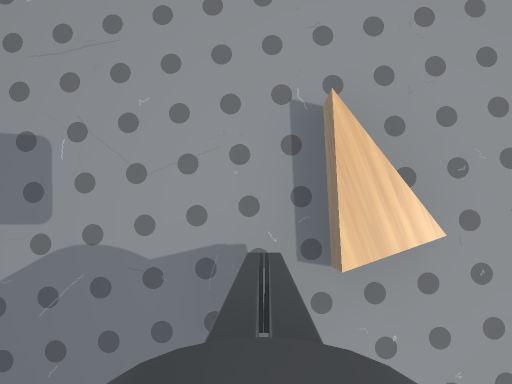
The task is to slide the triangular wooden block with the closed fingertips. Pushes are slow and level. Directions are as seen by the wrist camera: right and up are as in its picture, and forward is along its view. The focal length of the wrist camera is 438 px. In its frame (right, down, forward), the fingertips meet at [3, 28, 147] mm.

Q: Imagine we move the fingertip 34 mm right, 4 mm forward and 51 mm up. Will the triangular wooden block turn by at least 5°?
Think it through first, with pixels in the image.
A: The push goes from [264, 275] to [362, 125].
In the image, it goes mostly up.
The center of mass is at [365, 199].
The push's line passes left of the center of mass.
Pushing up, left of the center of mass, turns it clockwise.
Answer: Yes
